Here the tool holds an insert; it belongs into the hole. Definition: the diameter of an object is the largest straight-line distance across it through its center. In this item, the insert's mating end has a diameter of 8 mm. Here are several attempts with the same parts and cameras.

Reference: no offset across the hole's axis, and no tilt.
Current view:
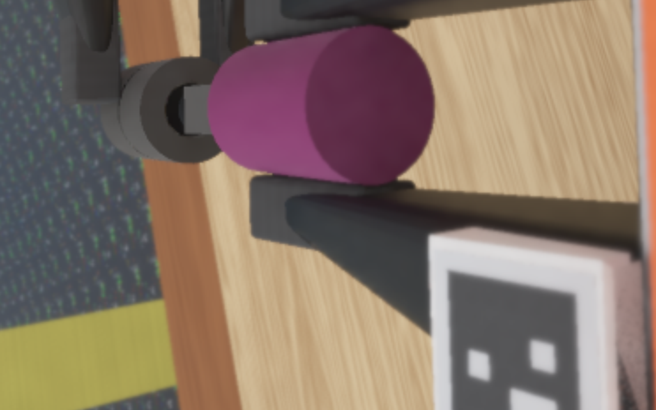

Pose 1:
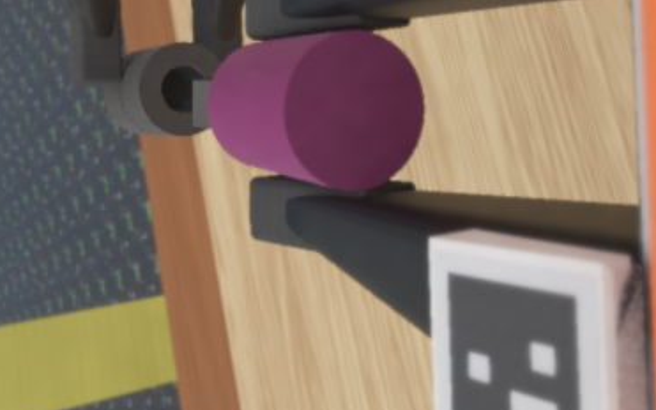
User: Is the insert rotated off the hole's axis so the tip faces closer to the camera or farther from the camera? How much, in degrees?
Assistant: Farther, 5°
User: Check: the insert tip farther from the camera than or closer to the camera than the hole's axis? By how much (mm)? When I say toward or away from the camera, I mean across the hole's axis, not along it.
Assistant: Closer, 3.7 mm
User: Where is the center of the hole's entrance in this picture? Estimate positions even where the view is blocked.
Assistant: [185, 88]

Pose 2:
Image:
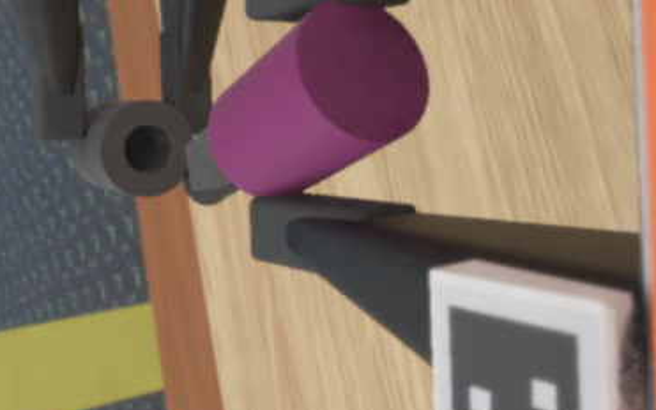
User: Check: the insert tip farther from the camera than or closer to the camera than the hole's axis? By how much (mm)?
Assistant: Farther, 2.2 mm
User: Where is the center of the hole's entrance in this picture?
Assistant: [149, 148]
